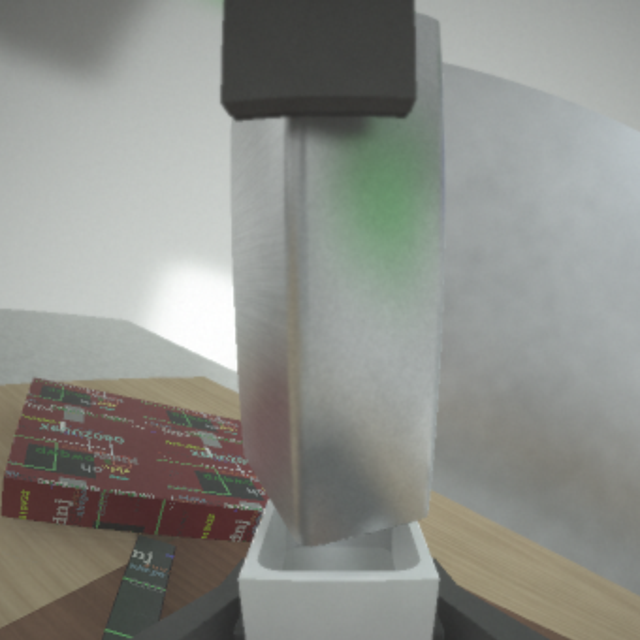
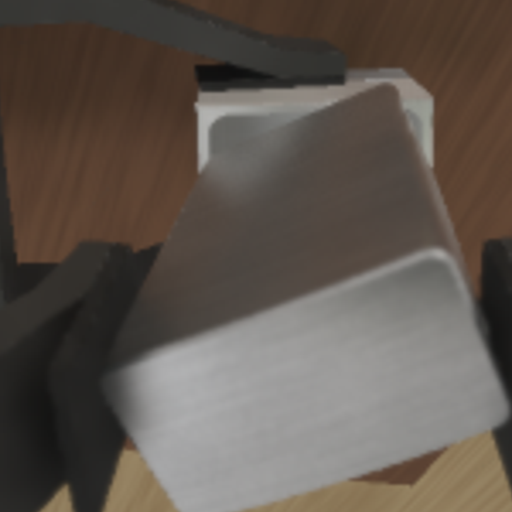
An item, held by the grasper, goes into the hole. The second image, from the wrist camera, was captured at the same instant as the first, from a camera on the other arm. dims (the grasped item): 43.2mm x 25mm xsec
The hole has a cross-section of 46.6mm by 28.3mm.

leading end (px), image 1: [323, 482]
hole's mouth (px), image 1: [338, 514]
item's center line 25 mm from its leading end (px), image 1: [321, 361]
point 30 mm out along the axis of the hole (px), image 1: [338, 371]
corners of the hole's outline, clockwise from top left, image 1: [284, 478], [393, 478], [424, 570], [253, 570]
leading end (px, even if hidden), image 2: [320, 172]
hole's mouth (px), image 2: [317, 175]
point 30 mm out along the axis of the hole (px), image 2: [333, 226]
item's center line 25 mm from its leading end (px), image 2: [317, 215]
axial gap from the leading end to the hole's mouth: 7.3 mm
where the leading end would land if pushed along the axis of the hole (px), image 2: [316, 161]
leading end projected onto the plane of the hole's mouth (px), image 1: [324, 514]
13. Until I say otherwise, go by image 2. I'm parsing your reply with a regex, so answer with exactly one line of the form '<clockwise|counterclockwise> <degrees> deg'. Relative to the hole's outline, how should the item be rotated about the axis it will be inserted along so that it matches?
clockwise 23.4 deg
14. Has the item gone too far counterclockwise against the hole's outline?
Yes
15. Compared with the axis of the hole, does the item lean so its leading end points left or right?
right
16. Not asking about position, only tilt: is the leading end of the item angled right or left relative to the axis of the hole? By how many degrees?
6.6° right
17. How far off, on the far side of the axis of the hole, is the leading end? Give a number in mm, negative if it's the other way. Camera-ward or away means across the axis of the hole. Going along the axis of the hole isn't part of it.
-3.0
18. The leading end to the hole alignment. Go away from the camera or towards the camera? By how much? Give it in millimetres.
3.0 mm away
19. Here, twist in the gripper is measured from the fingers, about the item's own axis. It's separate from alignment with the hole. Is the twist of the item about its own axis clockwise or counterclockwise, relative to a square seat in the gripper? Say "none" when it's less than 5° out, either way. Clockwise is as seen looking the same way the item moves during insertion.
counterclockwise
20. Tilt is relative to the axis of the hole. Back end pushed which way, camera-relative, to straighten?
Away from the camera.
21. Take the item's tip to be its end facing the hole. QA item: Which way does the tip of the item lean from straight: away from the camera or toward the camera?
The tip leans 2.2° away from the camera.
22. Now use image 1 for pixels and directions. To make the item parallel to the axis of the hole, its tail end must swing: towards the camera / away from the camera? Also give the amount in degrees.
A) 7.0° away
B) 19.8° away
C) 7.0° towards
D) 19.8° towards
A
